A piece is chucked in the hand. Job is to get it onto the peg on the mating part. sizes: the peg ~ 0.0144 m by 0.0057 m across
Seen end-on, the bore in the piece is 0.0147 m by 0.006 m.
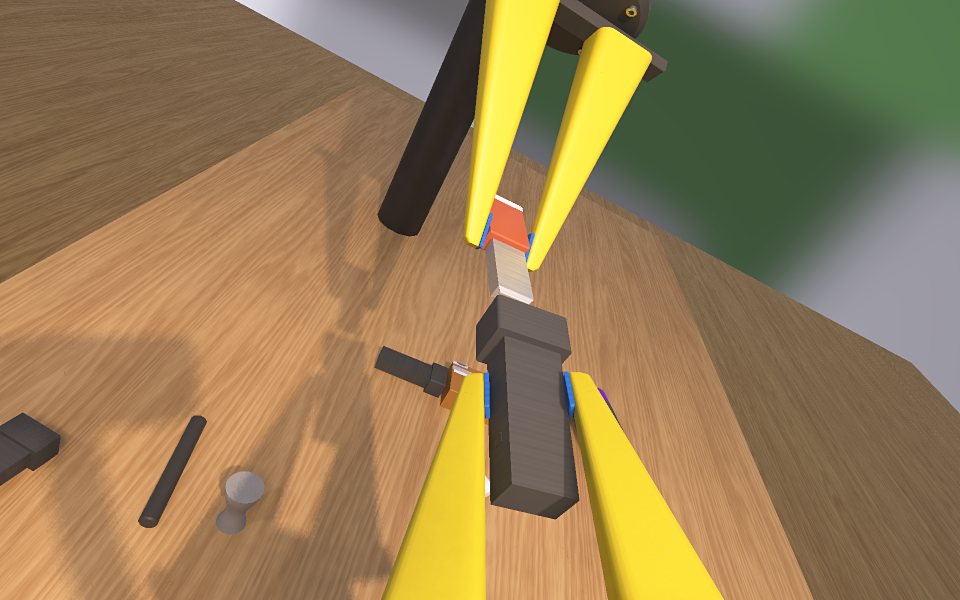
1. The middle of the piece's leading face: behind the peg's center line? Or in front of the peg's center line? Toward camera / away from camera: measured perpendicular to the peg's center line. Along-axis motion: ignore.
in front
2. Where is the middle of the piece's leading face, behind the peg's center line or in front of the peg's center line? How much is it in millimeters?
1.8 mm in front
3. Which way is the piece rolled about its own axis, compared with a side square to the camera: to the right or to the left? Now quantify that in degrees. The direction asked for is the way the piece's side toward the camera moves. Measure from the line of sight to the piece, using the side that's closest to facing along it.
32° right
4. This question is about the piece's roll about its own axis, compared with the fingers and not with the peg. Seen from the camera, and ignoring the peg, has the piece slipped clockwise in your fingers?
Yes
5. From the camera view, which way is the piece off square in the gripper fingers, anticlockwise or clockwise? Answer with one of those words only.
clockwise
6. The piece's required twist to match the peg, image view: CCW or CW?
CW
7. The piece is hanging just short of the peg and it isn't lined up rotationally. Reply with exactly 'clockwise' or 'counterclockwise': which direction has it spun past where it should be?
counterclockwise
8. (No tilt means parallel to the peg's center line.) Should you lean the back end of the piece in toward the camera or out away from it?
toward
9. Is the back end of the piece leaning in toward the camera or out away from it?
away
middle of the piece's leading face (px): (520, 322)
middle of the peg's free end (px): (512, 301)
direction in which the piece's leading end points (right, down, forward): [0.00, -0.69, 0.72]
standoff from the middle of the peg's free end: 13.2 mm
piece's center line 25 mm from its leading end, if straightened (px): (530, 379)
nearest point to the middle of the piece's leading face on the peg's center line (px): (516, 326)
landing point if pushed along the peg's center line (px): (516, 296)
